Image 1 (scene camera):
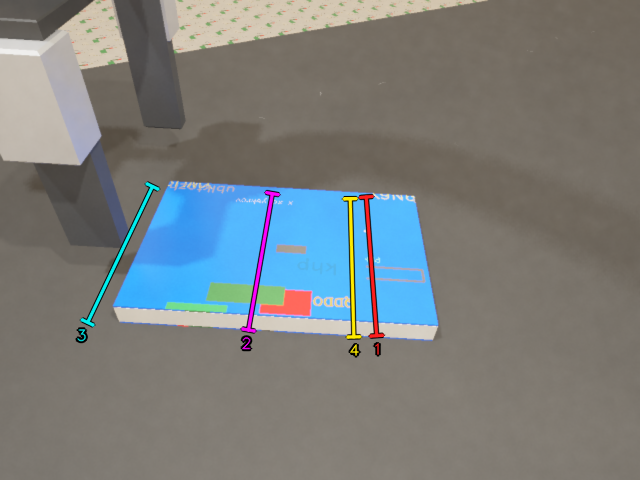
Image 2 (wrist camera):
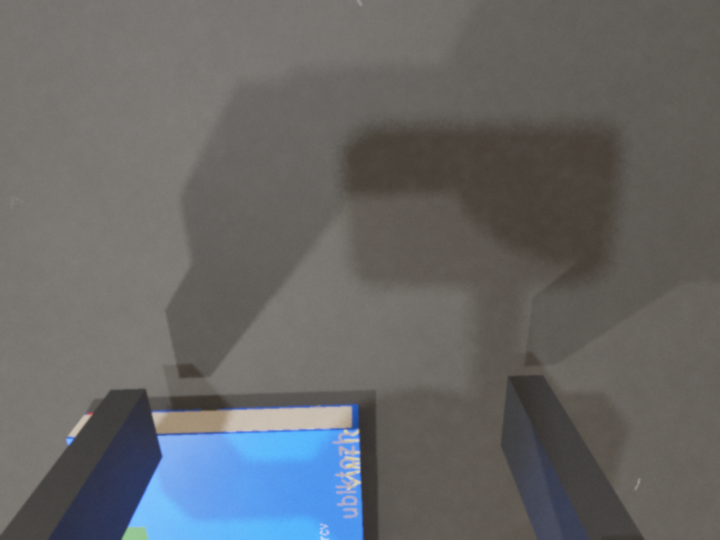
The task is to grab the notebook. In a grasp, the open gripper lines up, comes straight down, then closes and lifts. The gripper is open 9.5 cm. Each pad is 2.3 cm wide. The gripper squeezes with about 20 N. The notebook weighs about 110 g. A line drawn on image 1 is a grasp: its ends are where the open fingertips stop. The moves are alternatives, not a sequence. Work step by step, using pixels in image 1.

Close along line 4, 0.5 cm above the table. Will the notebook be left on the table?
Open fingertips: [353, 336] and [350, 198]
Way in: clear.
The fingers overlap it by 0.7 cm from their tips.
Width at the pads: 8.7 cm
Once gripped, the pads press on it head-on.
Weight: about 110 g
Center of mass: [285, 251], 3.3 cm horizontally from the middle of where it's gripped
The pads can hold that.
Answer: No.

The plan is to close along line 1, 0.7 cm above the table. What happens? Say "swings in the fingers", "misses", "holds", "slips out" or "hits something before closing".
Open fingertips: [376, 335] and [366, 196]
Way in: clear.
The fingers overlap it by 0.5 cm from their tips.
Width at the pads: 8.7 cm
Once gripped, the pads press on it head-on.
Weight: about 110 g
Center of mass: [285, 251], 4.3 cm horizontally from the middle of where it's gripped
The pads can hold that.
Answer: holds
